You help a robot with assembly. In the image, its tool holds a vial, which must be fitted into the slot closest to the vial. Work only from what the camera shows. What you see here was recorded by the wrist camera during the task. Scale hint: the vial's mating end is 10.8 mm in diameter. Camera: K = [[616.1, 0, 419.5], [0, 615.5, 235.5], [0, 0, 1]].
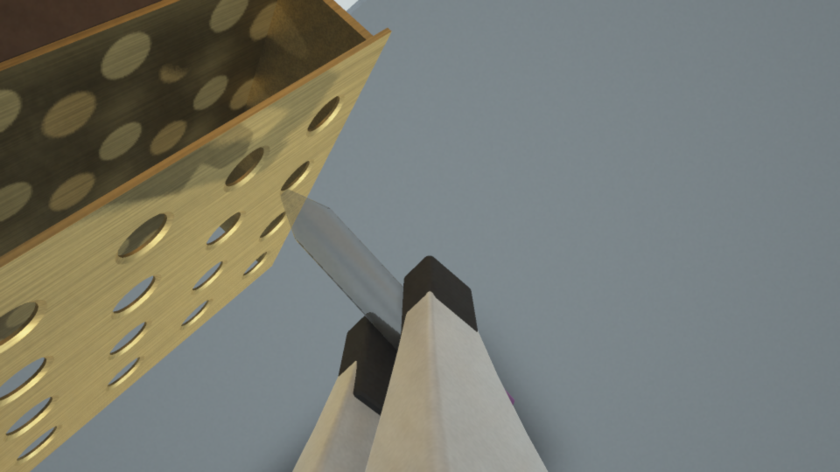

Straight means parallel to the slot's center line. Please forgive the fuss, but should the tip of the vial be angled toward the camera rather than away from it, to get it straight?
Yes
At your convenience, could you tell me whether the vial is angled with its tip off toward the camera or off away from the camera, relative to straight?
Away
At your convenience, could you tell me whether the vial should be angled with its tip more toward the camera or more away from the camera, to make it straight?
Toward
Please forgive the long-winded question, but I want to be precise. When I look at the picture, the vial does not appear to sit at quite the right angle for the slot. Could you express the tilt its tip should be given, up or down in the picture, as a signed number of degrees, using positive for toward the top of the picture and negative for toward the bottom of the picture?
-5°
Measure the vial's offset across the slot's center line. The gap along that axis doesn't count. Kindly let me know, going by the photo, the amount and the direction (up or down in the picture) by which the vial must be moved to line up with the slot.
Down, 2 mm
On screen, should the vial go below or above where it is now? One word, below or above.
below
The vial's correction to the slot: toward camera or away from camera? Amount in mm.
Away from camera, 4 mm.
